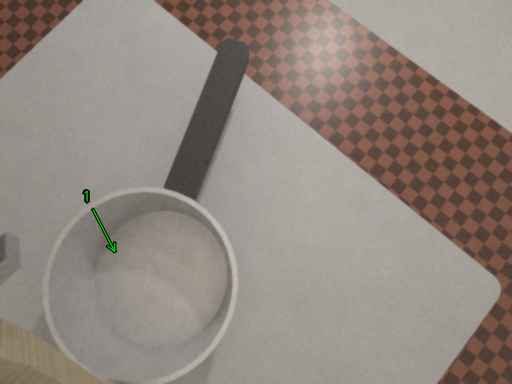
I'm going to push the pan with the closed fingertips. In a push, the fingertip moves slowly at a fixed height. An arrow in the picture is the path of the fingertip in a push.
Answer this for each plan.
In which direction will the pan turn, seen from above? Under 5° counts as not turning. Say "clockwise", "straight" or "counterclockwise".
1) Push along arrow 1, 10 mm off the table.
counterclockwise
